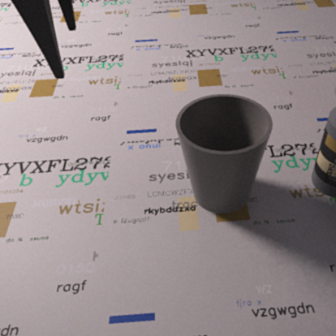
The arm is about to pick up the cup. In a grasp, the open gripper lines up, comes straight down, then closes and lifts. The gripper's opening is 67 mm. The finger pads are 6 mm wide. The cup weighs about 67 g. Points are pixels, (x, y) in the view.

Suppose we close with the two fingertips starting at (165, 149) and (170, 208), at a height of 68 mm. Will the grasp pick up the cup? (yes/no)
no
